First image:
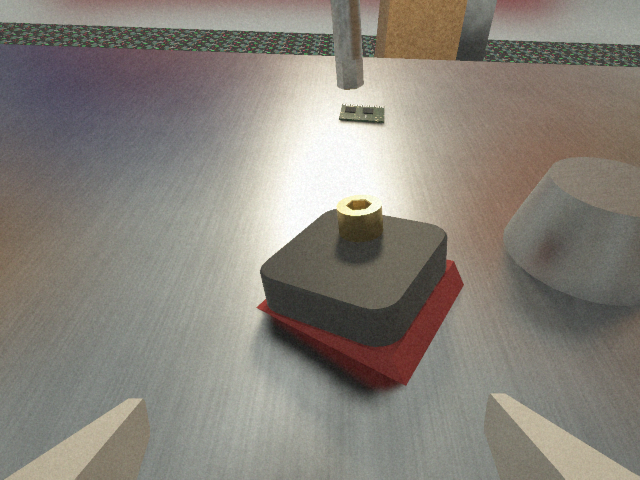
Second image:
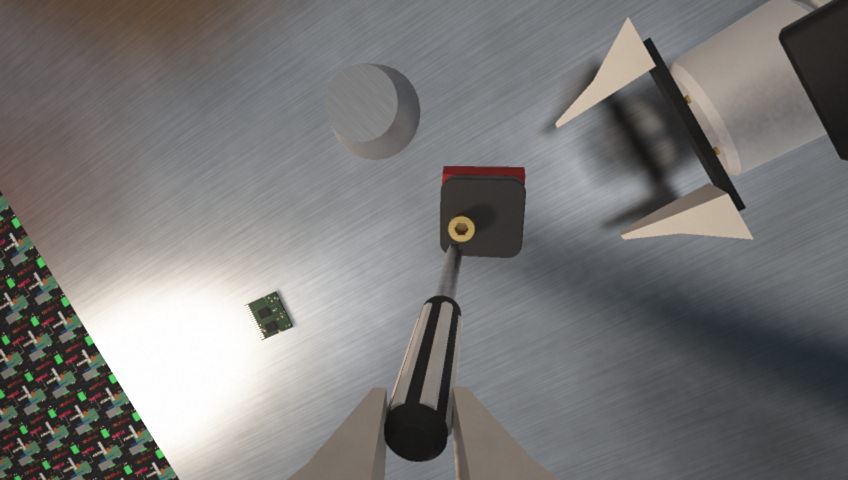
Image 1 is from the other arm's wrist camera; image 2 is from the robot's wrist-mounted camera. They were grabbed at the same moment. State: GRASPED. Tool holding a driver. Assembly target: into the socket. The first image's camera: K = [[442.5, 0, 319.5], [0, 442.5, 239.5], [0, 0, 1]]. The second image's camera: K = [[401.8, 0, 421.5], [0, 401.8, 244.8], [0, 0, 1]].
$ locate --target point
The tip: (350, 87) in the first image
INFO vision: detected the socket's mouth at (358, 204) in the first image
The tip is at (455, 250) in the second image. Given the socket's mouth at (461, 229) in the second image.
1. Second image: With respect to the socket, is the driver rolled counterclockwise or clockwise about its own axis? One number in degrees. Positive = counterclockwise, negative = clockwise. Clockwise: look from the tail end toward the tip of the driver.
0

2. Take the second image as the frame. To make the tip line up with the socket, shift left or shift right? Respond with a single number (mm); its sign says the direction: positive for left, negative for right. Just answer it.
-1.3

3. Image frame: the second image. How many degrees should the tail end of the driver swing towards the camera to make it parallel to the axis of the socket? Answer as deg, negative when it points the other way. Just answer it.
-1

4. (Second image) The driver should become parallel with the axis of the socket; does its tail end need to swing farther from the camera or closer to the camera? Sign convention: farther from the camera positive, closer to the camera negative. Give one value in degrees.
1
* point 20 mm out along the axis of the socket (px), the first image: (355, 159)
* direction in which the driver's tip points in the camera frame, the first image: [0.10, 0.84, 0.53]
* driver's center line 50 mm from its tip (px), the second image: (448, 280)
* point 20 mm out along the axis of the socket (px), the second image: (459, 237)
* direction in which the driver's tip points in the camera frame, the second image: [0.14, -0.29, 0.95]
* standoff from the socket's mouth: 47.1 mm
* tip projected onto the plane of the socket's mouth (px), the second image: (459, 229)
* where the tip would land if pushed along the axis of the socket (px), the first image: (360, 203)
